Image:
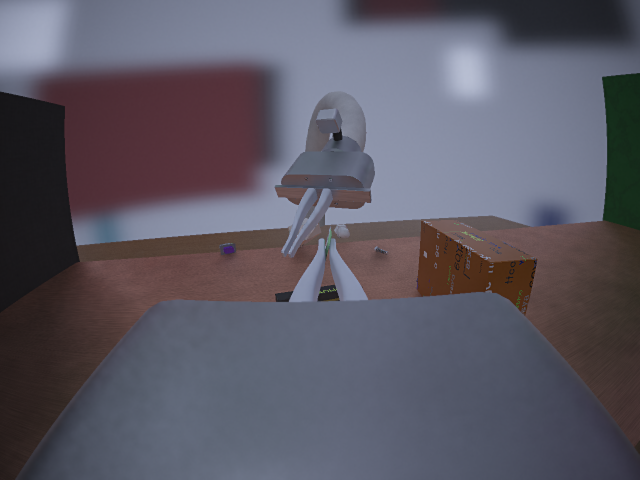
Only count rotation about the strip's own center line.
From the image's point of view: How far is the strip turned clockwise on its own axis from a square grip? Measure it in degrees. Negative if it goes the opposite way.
15
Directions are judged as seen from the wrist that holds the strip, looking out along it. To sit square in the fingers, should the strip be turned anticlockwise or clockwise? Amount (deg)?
Anticlockwise, 15°
